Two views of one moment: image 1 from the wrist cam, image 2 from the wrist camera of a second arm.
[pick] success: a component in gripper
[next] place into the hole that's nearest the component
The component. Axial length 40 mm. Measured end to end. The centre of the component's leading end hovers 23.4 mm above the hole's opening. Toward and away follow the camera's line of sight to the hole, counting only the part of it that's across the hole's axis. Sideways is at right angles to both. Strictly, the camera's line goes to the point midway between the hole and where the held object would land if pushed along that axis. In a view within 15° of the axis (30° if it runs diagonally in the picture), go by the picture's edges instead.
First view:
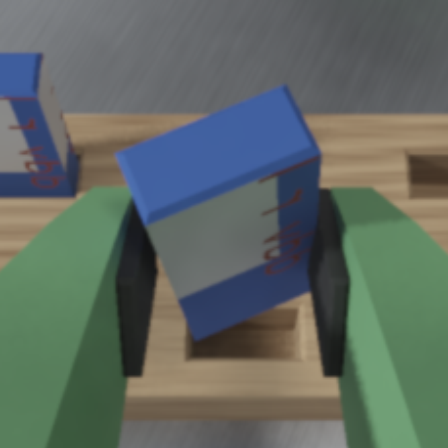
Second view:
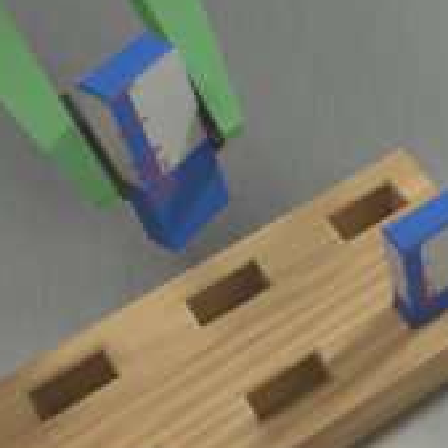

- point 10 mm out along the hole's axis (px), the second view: (213, 268)

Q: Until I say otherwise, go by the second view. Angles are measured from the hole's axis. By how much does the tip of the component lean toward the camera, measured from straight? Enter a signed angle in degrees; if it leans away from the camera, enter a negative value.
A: 4°
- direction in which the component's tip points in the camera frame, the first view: [0.06, 0.33, 0.94]

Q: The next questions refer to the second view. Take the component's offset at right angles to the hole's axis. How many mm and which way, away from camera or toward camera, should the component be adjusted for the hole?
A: 3 mm toward the camera.

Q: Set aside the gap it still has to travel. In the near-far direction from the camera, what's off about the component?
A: It's too far from the camera.
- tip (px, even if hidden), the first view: (242, 292)
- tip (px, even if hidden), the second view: (191, 221)
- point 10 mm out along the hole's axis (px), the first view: (246, 308)
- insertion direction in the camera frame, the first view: [0.00, 0.40, 0.92]
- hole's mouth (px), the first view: (245, 331)

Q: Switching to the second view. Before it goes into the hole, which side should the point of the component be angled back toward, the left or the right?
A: It should be angled back toward the right.

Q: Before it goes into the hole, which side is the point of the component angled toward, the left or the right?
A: It's angled toward the left.

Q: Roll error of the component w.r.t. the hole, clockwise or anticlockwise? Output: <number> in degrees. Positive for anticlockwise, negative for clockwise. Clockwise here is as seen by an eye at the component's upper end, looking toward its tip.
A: 23

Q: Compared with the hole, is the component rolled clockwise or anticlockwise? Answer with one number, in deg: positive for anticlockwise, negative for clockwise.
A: 23
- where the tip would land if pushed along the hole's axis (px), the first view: (240, 348)

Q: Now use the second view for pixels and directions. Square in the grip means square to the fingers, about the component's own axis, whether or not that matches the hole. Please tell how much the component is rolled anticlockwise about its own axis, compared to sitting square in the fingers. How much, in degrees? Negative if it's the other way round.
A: 23
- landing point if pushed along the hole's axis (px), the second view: (223, 281)
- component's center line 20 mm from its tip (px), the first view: (232, 235)
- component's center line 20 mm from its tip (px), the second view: (161, 149)
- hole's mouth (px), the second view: (226, 292)
